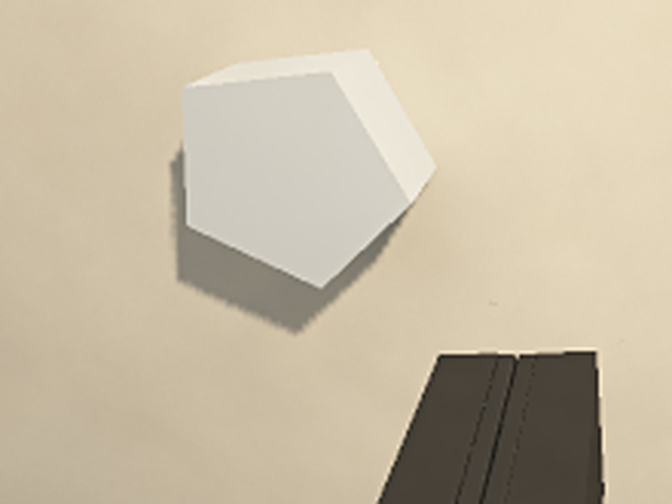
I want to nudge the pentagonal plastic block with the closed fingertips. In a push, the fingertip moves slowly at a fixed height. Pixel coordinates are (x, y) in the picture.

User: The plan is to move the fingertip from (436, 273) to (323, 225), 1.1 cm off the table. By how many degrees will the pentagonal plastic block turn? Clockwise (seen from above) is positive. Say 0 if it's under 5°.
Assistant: 30
